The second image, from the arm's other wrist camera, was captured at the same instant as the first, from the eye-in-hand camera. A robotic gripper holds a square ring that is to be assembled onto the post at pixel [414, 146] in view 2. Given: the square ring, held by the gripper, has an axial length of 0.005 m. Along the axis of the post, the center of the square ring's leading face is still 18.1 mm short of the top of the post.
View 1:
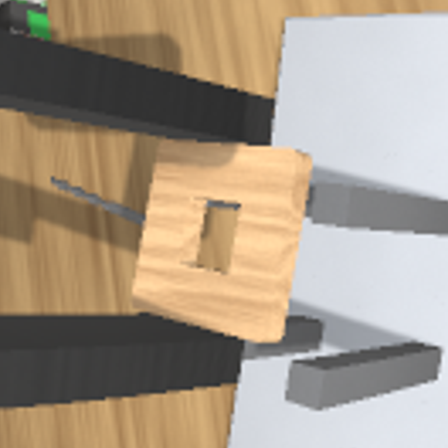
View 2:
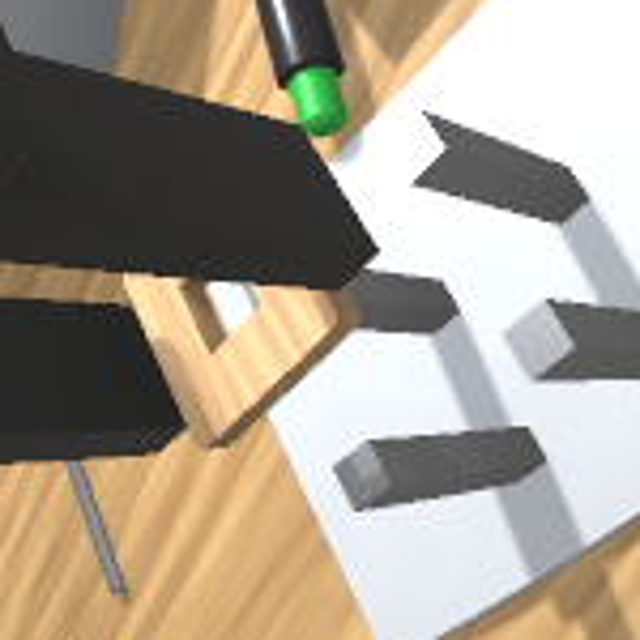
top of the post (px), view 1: (304, 385)
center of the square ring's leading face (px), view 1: (226, 237)
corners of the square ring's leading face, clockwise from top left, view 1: (177, 144), (314, 154), (282, 344), (148, 308)
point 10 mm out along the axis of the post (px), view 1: (272, 391)
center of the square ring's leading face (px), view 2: (243, 296)
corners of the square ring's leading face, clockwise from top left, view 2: (261, 138), (365, 320), (224, 451), (145, 277)
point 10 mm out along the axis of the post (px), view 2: (375, 134)
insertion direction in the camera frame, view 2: [0.72, 0.14, 0.68]
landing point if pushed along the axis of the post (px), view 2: (323, 304)
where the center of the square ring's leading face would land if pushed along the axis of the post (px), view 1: (286, 240)

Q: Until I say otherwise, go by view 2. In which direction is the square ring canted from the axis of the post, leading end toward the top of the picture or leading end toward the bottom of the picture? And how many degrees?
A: 3 degrees up

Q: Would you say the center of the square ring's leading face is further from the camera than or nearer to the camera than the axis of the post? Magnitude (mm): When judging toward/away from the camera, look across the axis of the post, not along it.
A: 11 mm further

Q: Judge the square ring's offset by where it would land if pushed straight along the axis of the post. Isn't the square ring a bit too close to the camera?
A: No

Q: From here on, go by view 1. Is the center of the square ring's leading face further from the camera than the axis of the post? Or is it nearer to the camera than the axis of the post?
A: further

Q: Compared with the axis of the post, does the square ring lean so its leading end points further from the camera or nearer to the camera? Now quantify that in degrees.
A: 1 degree further

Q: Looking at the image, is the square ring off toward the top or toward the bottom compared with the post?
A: It's off toward the top of the image.
